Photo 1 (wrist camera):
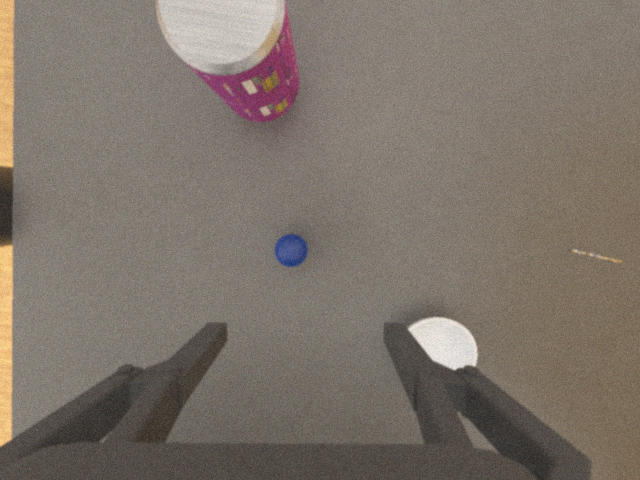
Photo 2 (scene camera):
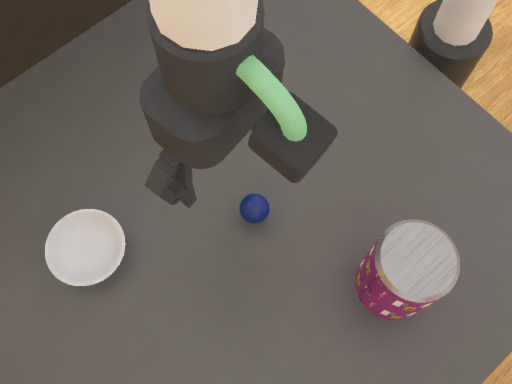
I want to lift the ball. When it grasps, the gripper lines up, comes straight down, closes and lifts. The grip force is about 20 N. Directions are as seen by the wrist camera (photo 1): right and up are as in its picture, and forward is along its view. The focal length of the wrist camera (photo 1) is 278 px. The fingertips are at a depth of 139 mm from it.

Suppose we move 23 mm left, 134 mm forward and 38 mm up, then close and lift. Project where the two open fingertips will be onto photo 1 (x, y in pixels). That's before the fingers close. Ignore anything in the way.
[249, 248] and [328, 248]

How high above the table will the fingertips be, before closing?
13 mm

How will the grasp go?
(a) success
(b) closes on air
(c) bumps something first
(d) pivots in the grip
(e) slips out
a
